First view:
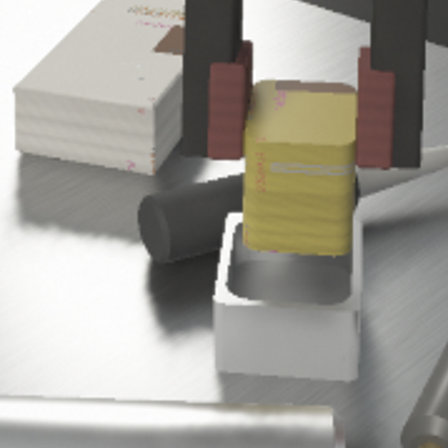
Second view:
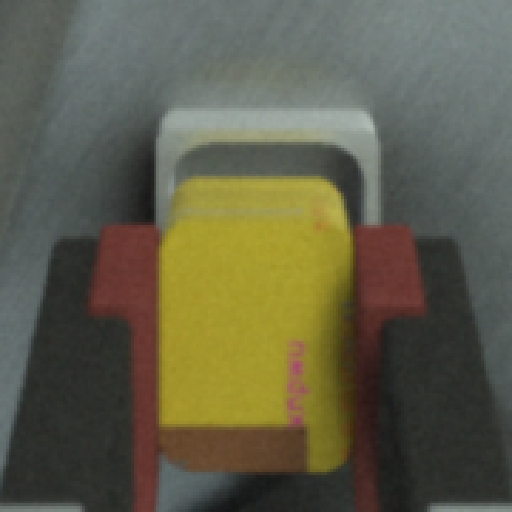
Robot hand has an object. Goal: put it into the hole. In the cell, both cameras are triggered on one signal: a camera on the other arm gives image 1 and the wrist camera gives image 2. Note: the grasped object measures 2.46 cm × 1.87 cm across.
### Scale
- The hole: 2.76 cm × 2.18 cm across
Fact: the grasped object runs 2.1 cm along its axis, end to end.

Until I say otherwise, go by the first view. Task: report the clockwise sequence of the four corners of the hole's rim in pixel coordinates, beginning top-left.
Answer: [235, 216], [353, 223], [351, 307], [223, 298]
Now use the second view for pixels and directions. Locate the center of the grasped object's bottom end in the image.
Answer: [256, 291]
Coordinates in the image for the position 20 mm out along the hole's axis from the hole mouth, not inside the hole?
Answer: [268, 313]
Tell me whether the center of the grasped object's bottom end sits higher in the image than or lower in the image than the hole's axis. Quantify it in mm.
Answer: lower, 0.7 mm
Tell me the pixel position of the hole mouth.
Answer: [267, 266]
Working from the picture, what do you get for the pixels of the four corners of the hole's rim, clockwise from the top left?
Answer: [169, 142], [365, 142], [365, 389], [170, 389]
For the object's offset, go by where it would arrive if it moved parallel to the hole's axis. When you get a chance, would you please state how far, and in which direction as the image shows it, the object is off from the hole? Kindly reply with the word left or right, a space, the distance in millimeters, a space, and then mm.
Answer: left 1.3 mm
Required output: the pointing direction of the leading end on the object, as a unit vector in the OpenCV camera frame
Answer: [0.00, -0.02, 1.00]
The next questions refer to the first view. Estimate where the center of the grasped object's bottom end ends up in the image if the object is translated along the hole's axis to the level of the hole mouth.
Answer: [298, 257]
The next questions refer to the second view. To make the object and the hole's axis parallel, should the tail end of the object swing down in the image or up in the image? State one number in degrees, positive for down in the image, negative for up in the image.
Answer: -1
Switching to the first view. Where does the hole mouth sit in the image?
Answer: [290, 259]
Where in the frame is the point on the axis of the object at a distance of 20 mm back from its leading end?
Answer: [302, 115]
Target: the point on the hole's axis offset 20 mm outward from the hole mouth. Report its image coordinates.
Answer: [293, 159]
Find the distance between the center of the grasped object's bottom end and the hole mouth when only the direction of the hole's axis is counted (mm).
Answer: 8.1 mm
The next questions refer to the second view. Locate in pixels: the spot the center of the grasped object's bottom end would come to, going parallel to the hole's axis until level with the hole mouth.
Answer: [255, 272]
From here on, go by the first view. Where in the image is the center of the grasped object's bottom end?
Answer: [299, 217]
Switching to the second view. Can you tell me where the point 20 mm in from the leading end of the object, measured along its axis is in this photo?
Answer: [256, 344]
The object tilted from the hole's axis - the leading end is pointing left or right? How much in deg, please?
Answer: 0 deg
